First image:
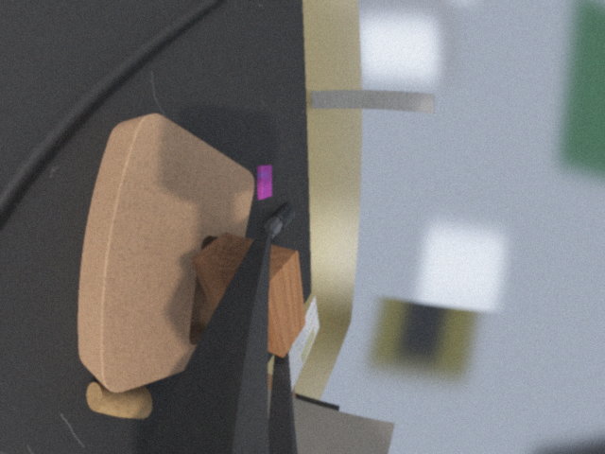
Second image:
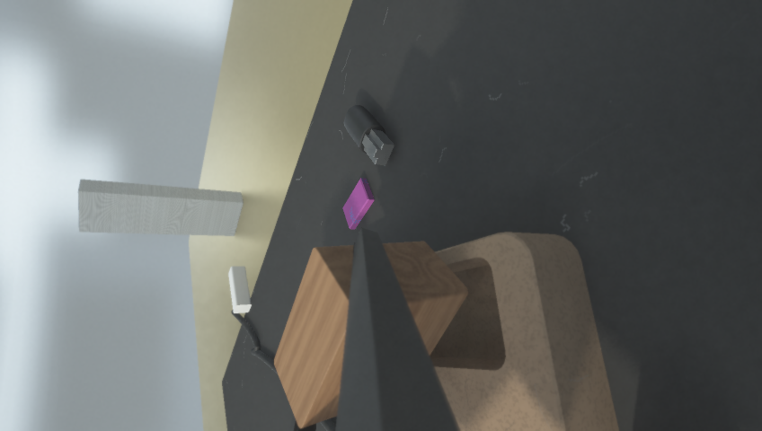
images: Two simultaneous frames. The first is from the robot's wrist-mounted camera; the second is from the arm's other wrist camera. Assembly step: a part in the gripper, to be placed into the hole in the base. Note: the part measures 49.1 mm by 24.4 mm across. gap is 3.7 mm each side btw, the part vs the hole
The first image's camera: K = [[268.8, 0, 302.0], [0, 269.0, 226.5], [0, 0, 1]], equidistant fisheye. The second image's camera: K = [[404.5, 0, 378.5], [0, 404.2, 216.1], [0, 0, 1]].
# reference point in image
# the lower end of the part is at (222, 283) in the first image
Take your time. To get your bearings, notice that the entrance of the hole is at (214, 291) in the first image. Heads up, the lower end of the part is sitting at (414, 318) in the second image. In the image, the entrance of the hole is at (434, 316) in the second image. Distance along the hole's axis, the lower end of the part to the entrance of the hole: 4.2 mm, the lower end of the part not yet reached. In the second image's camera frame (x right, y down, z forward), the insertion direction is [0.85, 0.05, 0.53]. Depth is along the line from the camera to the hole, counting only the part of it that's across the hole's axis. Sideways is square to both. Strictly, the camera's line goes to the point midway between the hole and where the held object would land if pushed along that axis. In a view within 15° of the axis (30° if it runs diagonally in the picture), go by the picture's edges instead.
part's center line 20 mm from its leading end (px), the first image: (253, 295)
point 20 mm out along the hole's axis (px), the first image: (246, 301)
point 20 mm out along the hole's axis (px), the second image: (383, 321)
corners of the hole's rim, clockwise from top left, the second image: (384, 280), (489, 253), (508, 371), (392, 364)
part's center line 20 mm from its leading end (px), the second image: (365, 328)
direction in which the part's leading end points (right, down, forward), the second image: [0.80, 0.00, 0.60]
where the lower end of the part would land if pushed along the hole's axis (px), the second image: (424, 317)
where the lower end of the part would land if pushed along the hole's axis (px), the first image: (215, 281)
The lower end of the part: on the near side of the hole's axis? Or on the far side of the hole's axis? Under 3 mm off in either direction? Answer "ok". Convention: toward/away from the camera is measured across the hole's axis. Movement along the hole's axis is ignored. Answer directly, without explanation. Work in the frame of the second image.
far side
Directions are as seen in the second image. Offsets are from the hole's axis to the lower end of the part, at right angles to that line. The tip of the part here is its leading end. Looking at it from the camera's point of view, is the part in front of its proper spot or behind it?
behind
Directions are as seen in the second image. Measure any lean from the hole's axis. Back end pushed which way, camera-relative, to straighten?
Away from the camera.
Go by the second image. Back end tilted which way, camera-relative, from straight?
Toward the camera.
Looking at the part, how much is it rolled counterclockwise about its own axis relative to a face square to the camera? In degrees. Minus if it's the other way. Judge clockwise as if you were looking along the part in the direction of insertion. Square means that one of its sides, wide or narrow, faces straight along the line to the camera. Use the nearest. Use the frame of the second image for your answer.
36
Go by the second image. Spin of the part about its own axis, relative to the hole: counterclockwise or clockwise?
counterclockwise
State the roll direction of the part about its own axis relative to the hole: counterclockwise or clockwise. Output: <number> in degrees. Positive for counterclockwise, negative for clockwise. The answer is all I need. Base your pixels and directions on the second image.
39
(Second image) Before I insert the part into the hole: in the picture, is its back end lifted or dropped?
Dropped
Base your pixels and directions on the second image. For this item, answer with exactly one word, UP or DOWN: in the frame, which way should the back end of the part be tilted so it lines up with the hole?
UP
